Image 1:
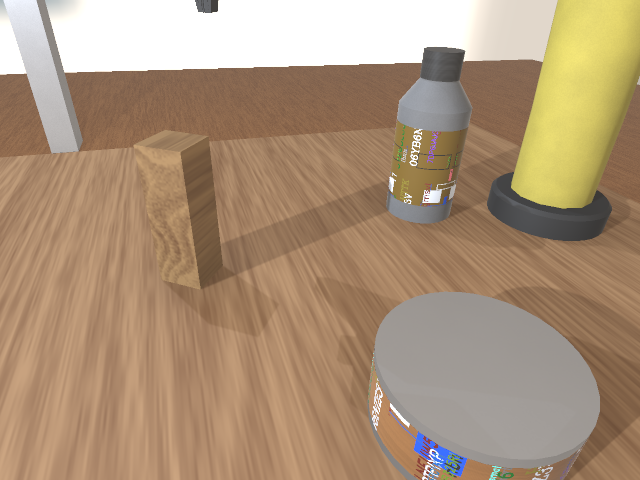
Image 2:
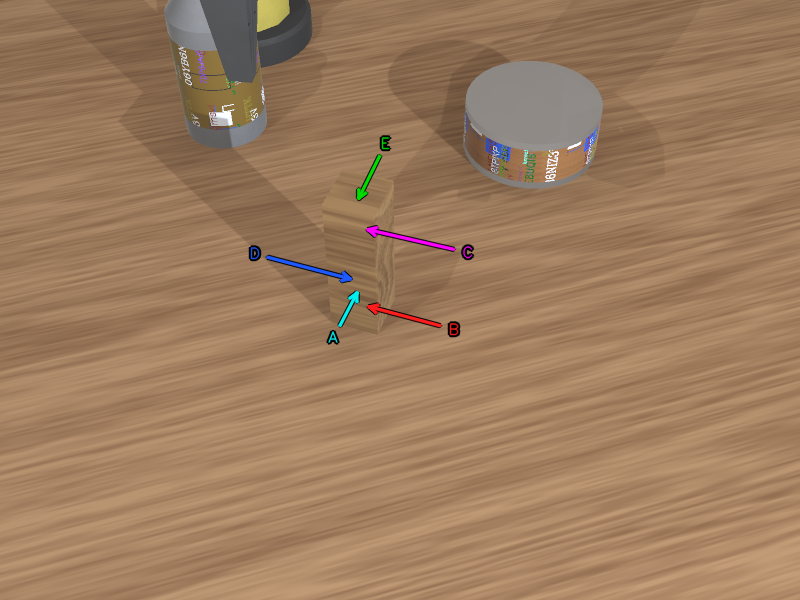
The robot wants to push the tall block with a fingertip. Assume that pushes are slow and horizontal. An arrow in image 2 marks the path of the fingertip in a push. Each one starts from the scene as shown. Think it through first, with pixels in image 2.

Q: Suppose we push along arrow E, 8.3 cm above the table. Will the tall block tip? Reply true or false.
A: Center of mass: (360, 255)
Path: (379, 156) to (358, 198)
The push is 8.3 cm up, and the edge of the base is 1.4 cm past the center of mass.
Tipping takes table friction over about 0.2, and most tables have more.
Answer: true

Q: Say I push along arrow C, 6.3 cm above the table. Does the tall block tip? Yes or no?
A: Center of mass: (360, 255)
Path: (453, 249) to (368, 229)
The push is 6.3 cm up, and the edge of the base is 1.4 cm past the center of mass.
Tipping takes table friction over about 0.2, and most tables have more.
Answer: Yes
